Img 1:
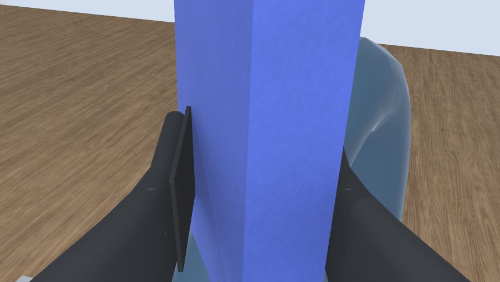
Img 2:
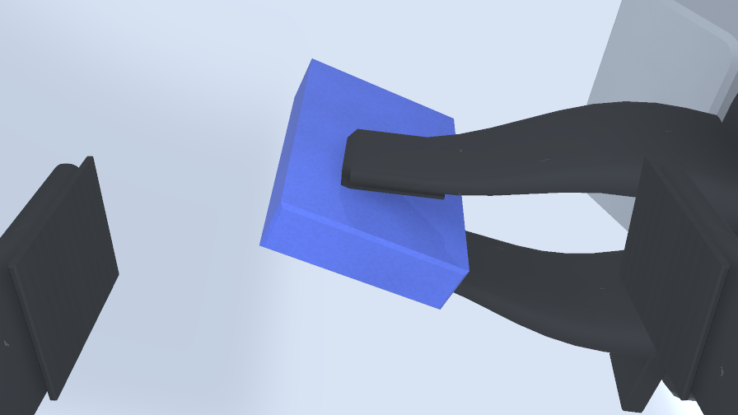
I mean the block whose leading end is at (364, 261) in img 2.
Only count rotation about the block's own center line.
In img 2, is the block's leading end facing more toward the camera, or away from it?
Toward

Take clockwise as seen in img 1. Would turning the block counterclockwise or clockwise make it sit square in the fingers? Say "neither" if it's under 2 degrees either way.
Clockwise

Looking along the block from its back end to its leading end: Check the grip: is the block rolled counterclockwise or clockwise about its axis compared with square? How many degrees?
Counterclockwise, 19 degrees
